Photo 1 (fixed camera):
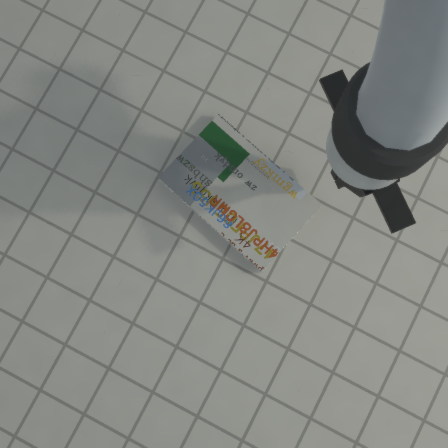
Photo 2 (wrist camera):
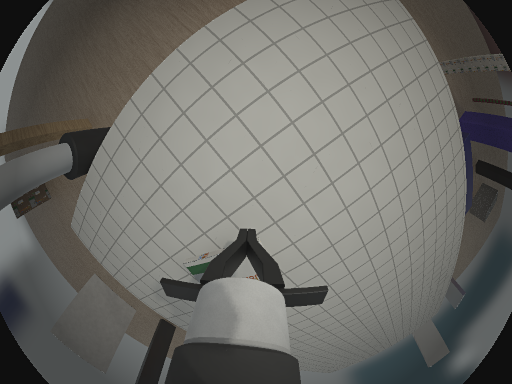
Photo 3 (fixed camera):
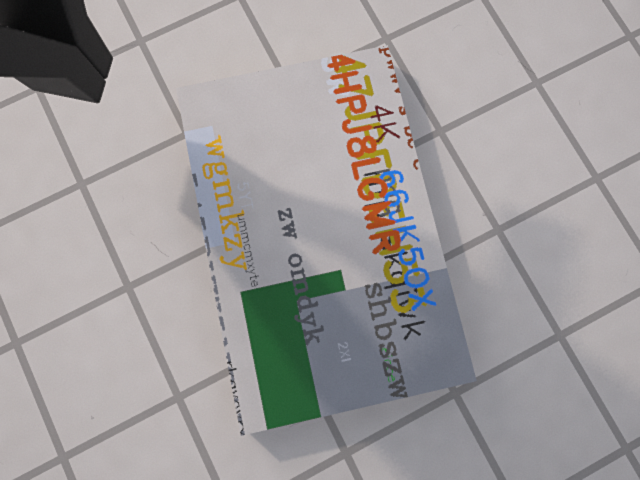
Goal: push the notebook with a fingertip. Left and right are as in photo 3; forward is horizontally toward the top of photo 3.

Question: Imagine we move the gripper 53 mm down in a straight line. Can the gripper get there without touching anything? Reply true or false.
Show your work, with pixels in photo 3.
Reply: Path of the gripper's tip: (72, 73) to (128, 132)
Height above the table: 37 mm to -15 mm
After 38 mm, a finger hits the table at (87, 110).
Answer: false
